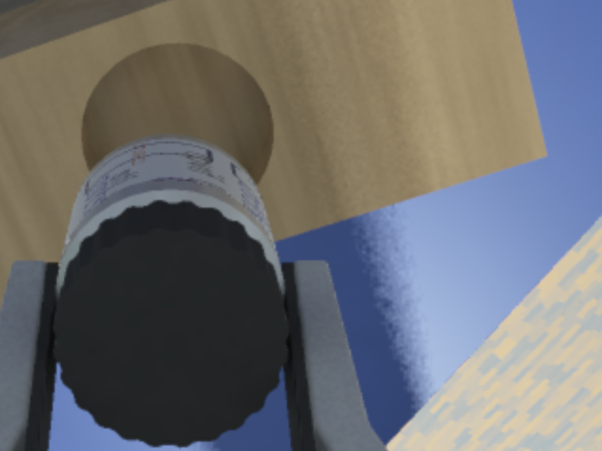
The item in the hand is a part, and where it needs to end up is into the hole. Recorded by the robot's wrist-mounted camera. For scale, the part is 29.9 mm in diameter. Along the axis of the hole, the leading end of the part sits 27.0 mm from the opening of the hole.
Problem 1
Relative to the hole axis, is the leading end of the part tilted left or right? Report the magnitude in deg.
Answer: 0°
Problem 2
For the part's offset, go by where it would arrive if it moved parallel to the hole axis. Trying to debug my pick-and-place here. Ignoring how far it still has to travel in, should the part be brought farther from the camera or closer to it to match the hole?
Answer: Closer
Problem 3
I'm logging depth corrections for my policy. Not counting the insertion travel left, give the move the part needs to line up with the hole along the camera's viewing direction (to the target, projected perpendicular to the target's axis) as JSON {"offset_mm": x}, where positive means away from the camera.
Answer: {"offset_mm": -4}
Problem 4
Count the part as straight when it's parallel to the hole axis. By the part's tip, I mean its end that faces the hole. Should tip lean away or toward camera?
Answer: toward
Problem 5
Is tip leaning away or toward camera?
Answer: away
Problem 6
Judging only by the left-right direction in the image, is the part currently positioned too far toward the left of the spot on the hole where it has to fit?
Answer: Yes
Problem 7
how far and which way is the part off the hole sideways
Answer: 2 mm left
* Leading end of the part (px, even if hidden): (168, 226)
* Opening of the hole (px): (177, 137)
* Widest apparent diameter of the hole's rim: 192 px
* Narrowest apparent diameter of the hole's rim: 181 px
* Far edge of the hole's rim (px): (177, 224)
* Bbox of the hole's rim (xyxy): [81, 43, 273, 224]
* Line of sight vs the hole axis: 20°
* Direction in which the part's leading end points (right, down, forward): [-0.01, -0.34, 0.94]
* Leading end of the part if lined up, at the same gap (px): (178, 199)
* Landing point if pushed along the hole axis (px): (168, 161)
